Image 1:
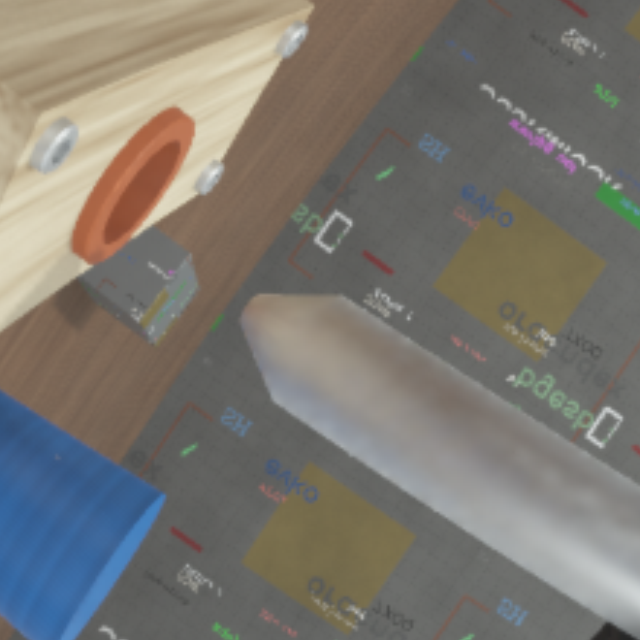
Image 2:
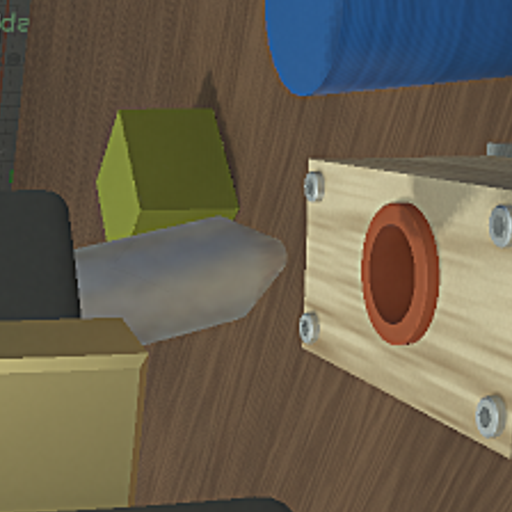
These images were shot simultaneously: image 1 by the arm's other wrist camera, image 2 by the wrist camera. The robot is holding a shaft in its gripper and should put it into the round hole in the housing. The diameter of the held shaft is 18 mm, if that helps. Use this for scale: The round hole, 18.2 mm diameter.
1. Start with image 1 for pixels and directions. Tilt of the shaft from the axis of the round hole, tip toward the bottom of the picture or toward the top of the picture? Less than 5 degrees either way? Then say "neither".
neither
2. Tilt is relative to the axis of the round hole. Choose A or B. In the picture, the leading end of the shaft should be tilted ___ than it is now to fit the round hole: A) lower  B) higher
B
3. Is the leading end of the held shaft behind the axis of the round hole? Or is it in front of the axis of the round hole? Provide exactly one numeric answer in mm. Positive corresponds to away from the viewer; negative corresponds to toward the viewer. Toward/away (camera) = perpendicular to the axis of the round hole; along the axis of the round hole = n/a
2.1
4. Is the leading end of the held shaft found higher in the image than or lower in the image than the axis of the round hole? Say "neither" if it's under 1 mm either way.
lower
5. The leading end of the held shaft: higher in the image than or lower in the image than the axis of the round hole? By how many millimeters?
4.1 mm lower
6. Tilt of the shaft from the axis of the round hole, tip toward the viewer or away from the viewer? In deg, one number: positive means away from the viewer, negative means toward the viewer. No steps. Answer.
14
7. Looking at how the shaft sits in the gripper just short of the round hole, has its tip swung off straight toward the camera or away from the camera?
Its tip has swung 14° away from the camera.
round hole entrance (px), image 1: (142, 192)
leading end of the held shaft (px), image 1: (251, 310)
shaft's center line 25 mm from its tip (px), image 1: (390, 403)
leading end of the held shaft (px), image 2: (278, 254)
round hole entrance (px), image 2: (391, 274)
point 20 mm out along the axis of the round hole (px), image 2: (292, 279)
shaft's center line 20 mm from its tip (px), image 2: (180, 279)
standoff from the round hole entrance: 23.1 mm
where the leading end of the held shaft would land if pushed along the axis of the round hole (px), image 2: (393, 248)
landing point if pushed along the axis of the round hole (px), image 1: (128, 217)
